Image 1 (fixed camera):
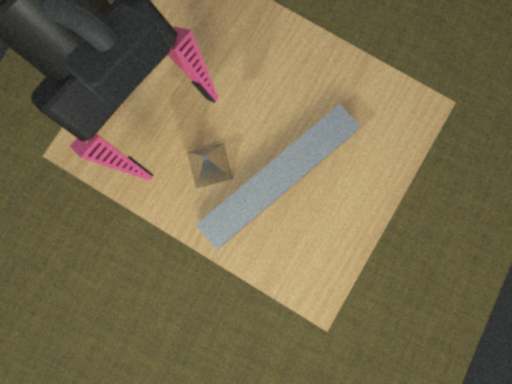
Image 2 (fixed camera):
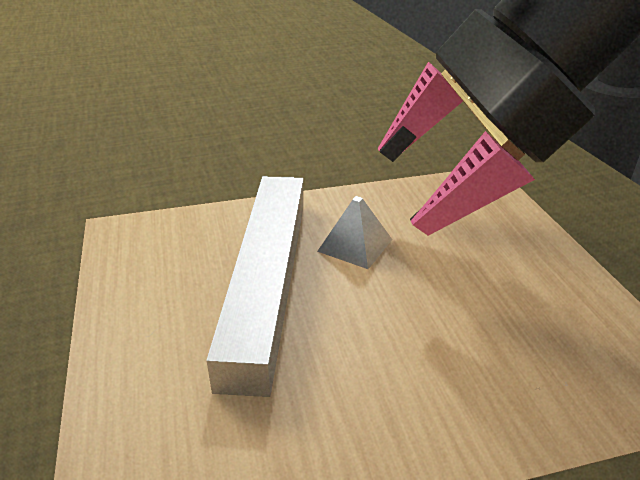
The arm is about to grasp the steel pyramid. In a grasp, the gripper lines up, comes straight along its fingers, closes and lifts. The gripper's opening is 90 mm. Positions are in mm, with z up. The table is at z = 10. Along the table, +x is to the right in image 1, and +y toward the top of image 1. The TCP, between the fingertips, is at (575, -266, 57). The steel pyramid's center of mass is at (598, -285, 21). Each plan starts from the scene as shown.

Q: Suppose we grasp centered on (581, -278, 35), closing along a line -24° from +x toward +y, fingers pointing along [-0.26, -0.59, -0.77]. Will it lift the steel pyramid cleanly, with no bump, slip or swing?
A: No

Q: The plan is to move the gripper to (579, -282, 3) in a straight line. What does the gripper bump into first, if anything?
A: The table

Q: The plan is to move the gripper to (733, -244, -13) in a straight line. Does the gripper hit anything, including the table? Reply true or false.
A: true

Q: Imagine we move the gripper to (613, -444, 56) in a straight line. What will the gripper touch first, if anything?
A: Nothing
